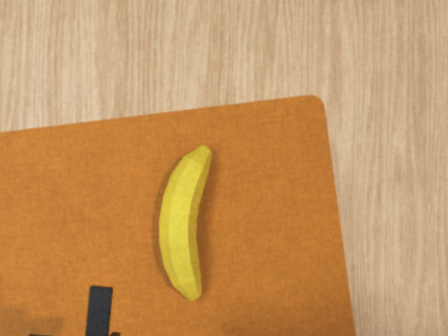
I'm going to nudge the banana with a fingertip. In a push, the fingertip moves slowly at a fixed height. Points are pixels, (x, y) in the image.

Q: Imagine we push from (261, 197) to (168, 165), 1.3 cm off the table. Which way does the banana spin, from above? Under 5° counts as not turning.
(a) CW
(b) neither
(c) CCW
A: c

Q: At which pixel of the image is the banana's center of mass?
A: (183, 221)

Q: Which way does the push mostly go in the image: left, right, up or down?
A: left
